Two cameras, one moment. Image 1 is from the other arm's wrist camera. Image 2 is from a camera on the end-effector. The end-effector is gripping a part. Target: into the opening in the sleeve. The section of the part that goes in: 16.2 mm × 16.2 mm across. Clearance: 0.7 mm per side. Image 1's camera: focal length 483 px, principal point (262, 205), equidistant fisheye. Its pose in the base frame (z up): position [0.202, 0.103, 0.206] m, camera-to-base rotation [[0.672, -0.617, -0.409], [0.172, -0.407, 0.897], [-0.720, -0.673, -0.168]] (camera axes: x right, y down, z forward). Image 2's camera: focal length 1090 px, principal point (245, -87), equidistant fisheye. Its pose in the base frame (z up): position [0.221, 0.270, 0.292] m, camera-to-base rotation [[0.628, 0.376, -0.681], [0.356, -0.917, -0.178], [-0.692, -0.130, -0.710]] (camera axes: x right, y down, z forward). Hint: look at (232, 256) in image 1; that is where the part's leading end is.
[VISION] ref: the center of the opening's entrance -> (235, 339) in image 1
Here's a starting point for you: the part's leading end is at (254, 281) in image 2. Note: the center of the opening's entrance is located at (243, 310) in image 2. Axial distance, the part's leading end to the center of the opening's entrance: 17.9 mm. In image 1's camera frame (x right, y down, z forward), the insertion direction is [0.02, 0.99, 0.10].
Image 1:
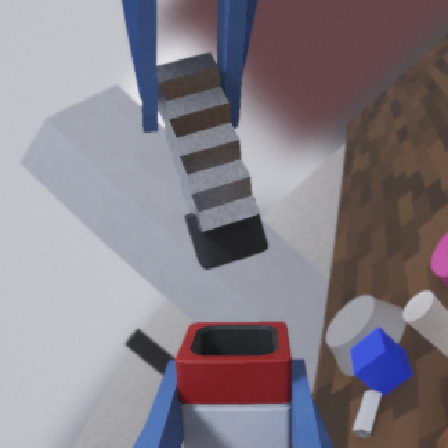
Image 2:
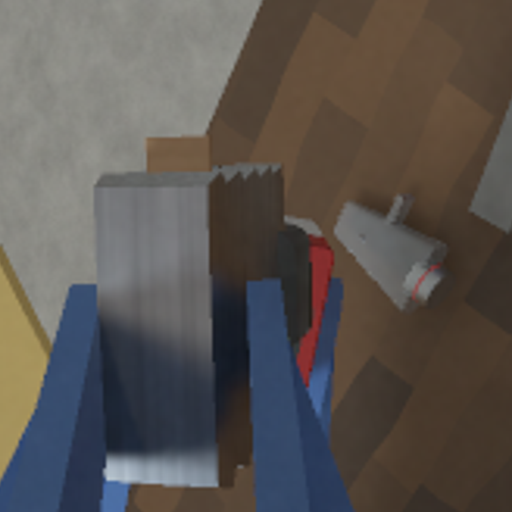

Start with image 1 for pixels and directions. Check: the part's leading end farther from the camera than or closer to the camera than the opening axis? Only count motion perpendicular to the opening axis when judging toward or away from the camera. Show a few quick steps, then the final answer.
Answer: Image 1: tip at (232, 256), opening at (235, 339)
Image 2: tip at (254, 281), opening at (243, 310)
Let g be the gap along the axis, d the offset away from image 1's camera, and s the offset to the right in image 1
s ≈ 0.2 mm
In image 1 it looks 19.7 mm out along the axis: 0.93 g + 0.37 d = 19.7
In image 2 it looks -3.9 mm out along the axis: 0.22 g - 0.95 d + 0.21 s = -3.9
Solving: g = 17.9 mm, d = 8.3 mm
Final answer: Farther

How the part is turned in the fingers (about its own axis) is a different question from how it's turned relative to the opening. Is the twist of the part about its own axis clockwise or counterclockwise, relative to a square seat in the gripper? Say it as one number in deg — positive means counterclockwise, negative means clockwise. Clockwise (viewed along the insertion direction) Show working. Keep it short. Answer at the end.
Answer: Across its tip, its midline runs from (202, 266) to (263, 246)
Square in the fingers, that would run from (202, 266) to (263, 246)
So it's rolled about 0°
Final answer: 0

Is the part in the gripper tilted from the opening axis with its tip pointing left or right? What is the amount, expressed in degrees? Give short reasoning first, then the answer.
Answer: Tip at (232, 256)
30 mm back along its center line: (196, 134)
If it were straight, that would be at (229, 129)
The difference has a component of 32.9 px left
At about 4.27 px/mm, that's 32.9 / 4.27 = 7.7 mm
Its tail end leans asin(7.7 / 30) = 15° that way, so its tip points right
Final answer: Right, 15°

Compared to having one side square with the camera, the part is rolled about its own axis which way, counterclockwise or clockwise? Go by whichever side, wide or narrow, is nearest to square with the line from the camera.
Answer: Counterclockwise

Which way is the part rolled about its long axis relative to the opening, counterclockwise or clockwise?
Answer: Counterclockwise

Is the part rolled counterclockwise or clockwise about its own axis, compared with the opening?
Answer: Counterclockwise

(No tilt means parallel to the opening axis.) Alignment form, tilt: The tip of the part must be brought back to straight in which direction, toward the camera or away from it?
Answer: The tip must be brought back 2° away from the camera.

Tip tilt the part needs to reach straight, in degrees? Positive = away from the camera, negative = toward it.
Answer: +2°
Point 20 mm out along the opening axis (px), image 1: (232, 254)
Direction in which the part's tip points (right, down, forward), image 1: [0.28, 0.96, 0.08]
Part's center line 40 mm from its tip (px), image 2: (168, 331)
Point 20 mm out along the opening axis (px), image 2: (246, 343)
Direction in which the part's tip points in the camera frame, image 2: [0.23, 0.20, 0.95]
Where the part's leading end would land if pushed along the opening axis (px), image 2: (250, 258)
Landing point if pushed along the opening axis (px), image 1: (235, 327)

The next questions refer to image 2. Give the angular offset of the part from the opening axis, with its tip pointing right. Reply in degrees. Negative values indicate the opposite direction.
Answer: 15

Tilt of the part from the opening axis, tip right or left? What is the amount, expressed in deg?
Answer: Right, 15°

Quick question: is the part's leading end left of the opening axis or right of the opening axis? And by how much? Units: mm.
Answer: Right, 1.1 mm

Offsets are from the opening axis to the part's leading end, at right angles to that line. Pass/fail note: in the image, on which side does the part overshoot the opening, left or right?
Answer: Right
